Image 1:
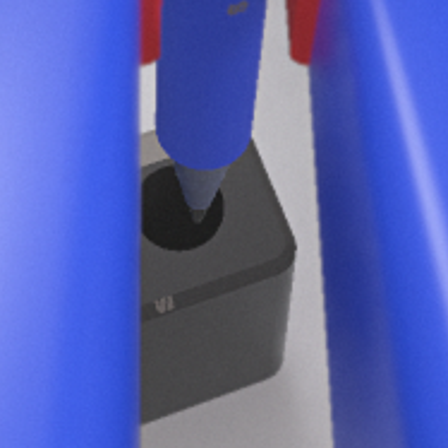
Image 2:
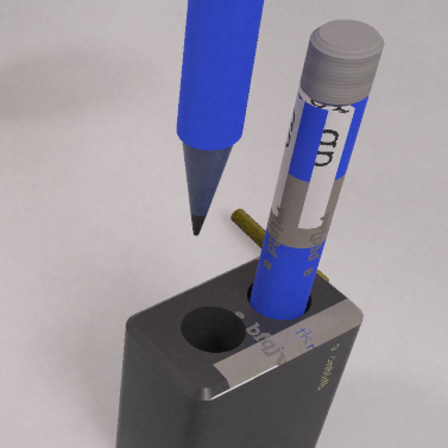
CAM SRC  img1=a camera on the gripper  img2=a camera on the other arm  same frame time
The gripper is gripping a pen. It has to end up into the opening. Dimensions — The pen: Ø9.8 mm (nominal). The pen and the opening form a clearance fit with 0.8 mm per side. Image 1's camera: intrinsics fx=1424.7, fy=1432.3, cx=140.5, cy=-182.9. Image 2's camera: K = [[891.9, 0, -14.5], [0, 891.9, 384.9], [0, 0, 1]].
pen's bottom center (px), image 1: [197, 219]
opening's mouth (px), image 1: [178, 206]
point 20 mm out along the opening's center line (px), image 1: [175, 133]
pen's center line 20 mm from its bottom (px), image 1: [203, 131]
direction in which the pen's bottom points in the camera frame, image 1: [0.00, 0.66, 0.75]
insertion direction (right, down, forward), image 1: [0.04, 0.63, 0.78]
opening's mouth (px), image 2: [213, 329]
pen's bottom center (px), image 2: [196, 233]
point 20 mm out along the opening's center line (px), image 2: [229, 242]
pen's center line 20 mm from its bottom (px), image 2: [208, 136]
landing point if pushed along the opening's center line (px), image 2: [186, 299]
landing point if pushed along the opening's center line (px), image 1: [198, 272]

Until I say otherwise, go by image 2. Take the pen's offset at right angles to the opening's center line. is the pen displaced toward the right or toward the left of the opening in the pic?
toward the left

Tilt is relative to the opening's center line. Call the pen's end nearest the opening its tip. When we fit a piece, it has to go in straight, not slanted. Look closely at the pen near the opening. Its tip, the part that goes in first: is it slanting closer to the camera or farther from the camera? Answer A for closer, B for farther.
B

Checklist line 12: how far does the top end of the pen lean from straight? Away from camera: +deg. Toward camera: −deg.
-2.8°

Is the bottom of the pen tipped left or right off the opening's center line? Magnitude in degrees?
right, 1.0°

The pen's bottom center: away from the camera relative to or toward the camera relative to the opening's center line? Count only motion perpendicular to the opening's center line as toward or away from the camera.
away

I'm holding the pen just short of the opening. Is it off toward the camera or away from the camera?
It's off away from the camera.

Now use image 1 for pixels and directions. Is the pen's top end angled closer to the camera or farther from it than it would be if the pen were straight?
It's angled farther from the camera.

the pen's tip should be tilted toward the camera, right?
no
